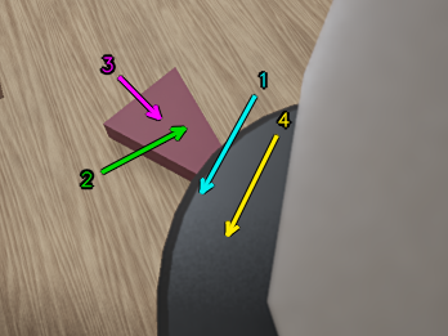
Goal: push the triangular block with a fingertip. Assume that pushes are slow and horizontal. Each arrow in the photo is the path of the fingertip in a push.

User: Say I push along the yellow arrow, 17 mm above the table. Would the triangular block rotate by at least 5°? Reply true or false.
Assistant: true
